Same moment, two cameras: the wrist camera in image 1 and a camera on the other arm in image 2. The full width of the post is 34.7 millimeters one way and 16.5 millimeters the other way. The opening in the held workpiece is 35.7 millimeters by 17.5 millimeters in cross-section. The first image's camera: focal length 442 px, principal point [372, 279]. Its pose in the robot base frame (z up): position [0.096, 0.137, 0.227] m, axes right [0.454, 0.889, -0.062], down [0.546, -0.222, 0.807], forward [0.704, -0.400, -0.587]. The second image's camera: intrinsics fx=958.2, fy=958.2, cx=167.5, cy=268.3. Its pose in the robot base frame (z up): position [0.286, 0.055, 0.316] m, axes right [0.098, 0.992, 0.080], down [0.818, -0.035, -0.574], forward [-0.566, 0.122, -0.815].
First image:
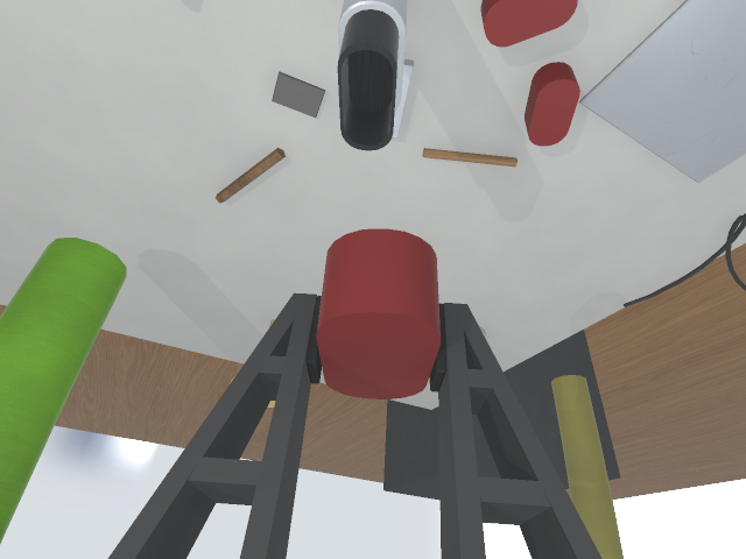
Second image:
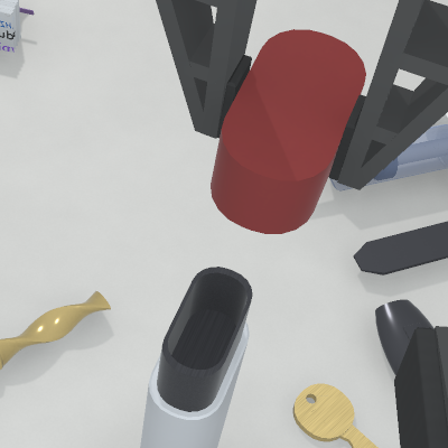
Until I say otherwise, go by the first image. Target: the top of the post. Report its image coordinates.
[367, 102]
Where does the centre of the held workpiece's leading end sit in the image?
[379, 289]
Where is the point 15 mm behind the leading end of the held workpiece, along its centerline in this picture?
[377, 356]
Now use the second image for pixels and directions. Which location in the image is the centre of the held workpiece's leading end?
[279, 157]
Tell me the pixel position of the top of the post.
[208, 319]
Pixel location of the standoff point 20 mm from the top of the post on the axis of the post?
[217, 275]
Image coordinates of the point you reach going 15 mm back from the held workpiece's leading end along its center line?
[294, 106]
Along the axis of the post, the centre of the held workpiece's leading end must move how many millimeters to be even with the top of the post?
66 mm
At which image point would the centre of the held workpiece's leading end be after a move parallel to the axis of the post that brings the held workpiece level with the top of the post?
[234, 331]
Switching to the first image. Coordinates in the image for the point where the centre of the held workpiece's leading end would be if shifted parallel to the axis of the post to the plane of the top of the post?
[391, 104]
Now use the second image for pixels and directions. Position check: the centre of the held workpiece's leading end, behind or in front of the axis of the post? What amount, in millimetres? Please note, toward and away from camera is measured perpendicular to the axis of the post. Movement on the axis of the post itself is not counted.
In front, 2 mm
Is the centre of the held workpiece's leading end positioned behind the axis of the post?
No
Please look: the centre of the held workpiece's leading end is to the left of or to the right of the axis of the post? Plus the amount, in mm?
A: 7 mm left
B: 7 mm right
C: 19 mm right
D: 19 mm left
B
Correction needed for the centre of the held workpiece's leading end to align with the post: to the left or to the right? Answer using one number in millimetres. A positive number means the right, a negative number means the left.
-7
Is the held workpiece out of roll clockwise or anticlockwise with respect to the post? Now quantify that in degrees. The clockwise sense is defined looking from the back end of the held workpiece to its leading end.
0°
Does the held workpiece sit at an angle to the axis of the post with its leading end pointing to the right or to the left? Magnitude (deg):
Left, 1°
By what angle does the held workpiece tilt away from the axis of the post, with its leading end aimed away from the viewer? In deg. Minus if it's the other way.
2
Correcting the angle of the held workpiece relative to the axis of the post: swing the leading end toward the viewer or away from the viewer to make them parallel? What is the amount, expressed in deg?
Toward, 2°
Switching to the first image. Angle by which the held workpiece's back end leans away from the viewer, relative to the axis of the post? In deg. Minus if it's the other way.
2
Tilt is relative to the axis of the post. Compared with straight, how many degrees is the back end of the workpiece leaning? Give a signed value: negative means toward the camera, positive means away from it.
+2°
